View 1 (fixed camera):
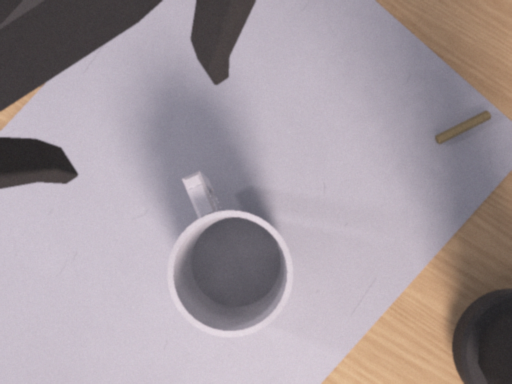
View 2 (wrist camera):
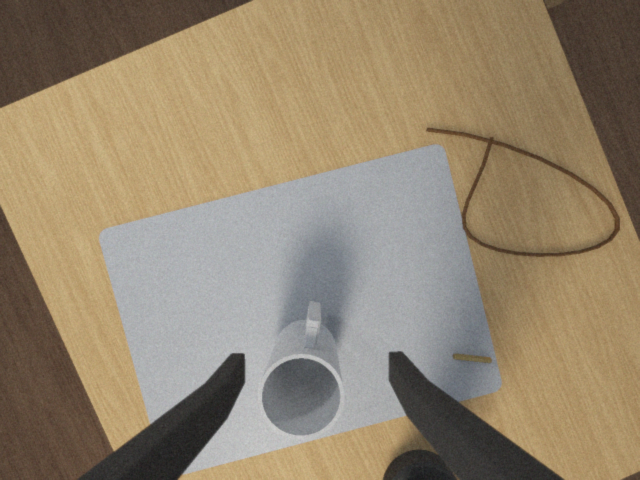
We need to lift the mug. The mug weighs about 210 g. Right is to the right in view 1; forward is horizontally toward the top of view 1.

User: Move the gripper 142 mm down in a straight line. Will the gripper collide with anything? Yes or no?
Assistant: No
